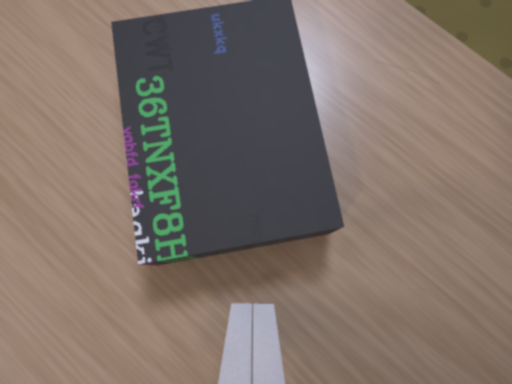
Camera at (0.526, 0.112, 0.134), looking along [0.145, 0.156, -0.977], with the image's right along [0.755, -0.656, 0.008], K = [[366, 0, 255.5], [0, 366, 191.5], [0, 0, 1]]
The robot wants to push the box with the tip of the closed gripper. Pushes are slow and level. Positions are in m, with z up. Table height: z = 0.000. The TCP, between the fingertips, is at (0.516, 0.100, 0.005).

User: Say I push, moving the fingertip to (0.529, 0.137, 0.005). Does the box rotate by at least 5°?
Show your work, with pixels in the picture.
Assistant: The push goes from (252, 319) to (211, 211).
In the picture, it goes mostly up.
The center of mass is at (223, 131). Projected to the push's height, it's at (224, 137).
The push's line passes left of the center of mass.
Pushing up, left of the center of mass, turns it clockwise.
Answer: Yes.
